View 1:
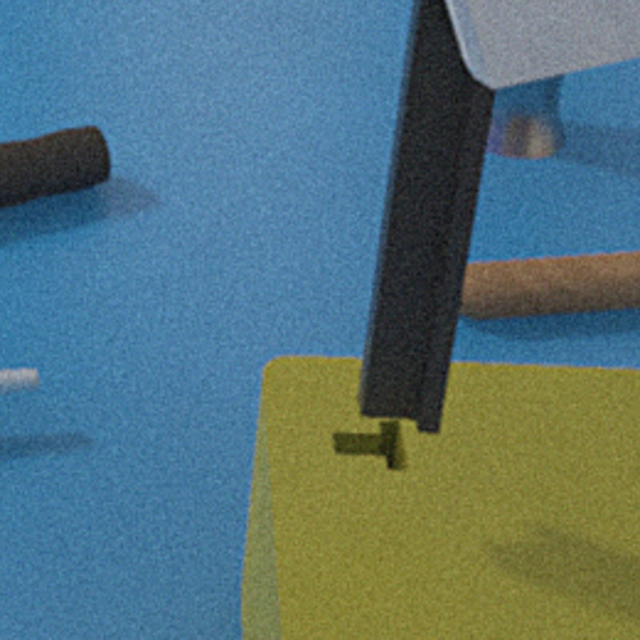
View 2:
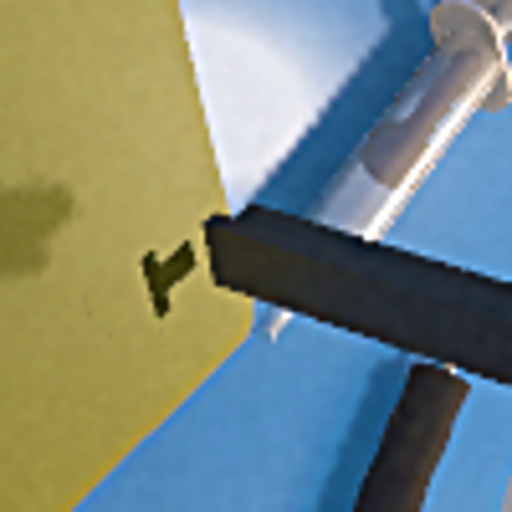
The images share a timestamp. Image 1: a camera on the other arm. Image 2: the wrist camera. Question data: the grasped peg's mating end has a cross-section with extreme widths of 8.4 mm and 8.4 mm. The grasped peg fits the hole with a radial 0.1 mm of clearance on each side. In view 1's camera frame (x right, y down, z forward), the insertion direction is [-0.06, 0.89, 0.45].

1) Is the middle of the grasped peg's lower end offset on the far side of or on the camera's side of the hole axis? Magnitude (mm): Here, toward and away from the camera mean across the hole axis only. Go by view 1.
Camera's side, 7.5 mm
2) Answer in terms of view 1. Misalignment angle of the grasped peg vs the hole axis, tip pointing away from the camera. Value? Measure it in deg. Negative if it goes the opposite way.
-6
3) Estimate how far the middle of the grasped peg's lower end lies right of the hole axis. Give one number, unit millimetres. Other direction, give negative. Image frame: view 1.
2.5
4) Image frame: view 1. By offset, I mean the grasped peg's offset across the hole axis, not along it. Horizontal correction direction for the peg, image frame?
left
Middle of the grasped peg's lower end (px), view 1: [395, 409]
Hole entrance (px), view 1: [369, 444]
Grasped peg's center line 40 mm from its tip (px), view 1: [446, 76]
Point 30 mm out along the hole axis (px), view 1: [399, 235]
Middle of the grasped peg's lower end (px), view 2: [230, 234]
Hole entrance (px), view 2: [171, 271]
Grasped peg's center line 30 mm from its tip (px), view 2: [459, 308]
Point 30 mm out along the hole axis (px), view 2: [379, 317]
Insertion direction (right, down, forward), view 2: [-0.90, -0.18, 0.40]
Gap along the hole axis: 12.0 mm
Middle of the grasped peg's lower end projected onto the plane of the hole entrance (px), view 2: [151, 218]
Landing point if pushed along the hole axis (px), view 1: [383, 491]
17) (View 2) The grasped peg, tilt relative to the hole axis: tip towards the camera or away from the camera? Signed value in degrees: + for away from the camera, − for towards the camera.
-3
